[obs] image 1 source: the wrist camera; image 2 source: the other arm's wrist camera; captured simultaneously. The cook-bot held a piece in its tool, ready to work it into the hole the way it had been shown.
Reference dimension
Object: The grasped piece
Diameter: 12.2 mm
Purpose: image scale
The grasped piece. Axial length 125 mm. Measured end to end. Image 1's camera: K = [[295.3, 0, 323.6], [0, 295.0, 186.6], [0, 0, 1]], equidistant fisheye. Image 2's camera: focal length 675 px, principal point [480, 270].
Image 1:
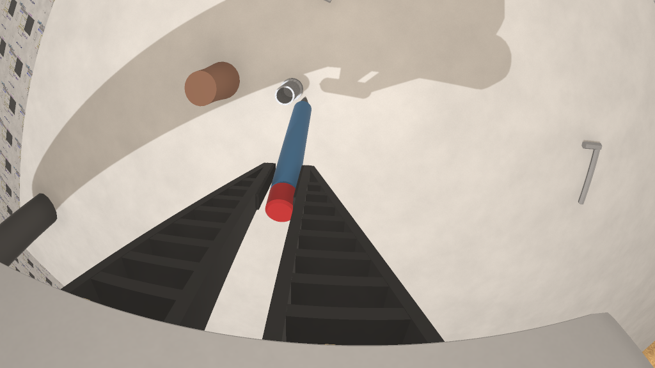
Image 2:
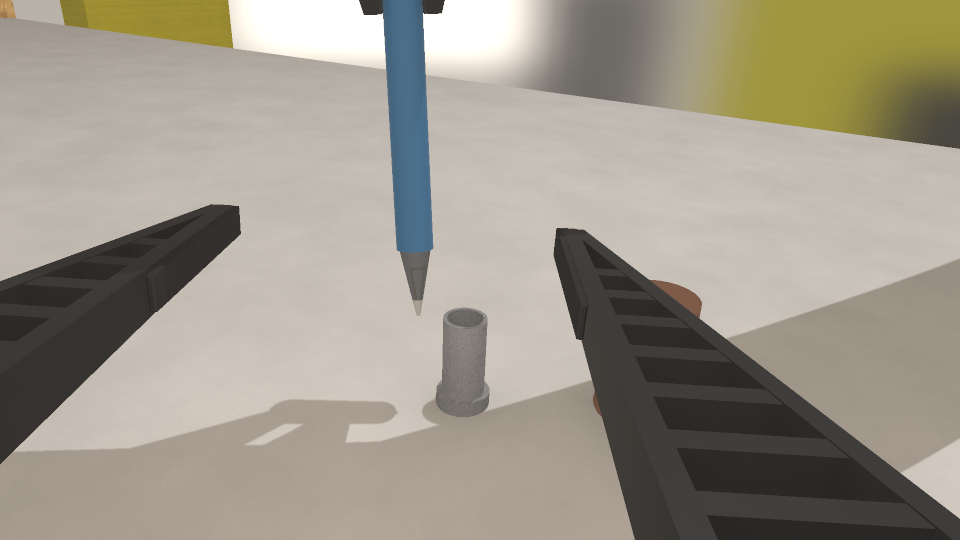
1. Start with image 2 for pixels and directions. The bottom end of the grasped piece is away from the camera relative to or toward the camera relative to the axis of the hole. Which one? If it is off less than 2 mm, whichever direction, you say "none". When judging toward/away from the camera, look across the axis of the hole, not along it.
none
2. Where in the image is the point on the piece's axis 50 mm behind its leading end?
[410, 167]
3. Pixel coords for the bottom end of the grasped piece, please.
[418, 315]
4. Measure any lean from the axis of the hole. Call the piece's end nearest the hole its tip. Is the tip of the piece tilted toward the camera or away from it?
toward
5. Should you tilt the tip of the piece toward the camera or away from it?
away
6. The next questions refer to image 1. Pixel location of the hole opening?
[284, 95]
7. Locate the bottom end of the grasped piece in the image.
[305, 97]
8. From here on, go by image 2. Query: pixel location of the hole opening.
[465, 317]
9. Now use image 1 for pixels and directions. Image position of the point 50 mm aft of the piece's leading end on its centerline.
[298, 126]
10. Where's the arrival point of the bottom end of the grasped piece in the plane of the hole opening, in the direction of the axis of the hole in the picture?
[305, 96]
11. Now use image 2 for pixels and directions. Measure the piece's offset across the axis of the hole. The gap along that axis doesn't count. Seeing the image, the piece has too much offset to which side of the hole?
The left
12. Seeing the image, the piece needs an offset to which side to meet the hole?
The right
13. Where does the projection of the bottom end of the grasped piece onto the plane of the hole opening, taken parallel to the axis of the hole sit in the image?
[418, 318]
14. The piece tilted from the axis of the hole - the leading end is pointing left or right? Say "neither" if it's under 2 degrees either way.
Right
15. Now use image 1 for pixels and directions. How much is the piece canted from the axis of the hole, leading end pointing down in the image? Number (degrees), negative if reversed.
-11
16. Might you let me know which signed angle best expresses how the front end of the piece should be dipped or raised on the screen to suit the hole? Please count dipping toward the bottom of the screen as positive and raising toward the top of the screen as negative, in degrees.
+11°
